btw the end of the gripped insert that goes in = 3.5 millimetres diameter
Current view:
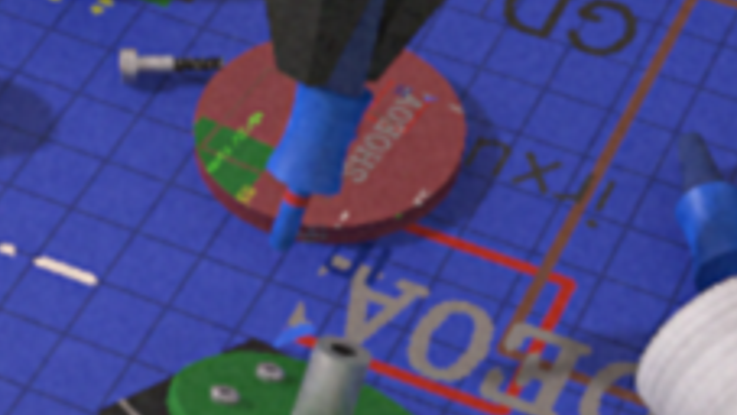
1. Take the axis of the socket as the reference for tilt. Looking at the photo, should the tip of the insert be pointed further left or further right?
It should be pointed further right.

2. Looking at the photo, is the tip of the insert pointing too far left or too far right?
It's pointing too far left.

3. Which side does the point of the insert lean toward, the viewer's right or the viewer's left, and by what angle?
The viewer's left, 2.0°

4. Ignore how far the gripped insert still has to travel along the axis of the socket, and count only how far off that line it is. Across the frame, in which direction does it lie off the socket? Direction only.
left

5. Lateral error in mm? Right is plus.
-13.2 mm

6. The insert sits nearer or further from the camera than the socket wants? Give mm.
Further, 15.1 mm.
